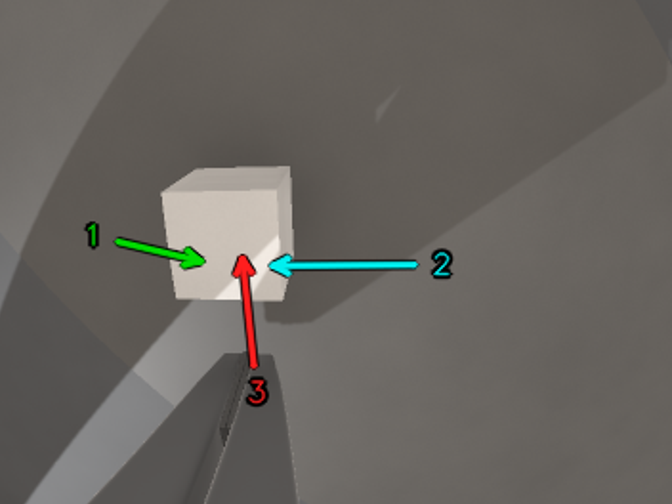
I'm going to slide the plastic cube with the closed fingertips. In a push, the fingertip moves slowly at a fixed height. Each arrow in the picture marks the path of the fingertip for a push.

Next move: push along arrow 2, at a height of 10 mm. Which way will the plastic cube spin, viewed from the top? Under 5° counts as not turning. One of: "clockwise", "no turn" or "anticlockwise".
clockwise
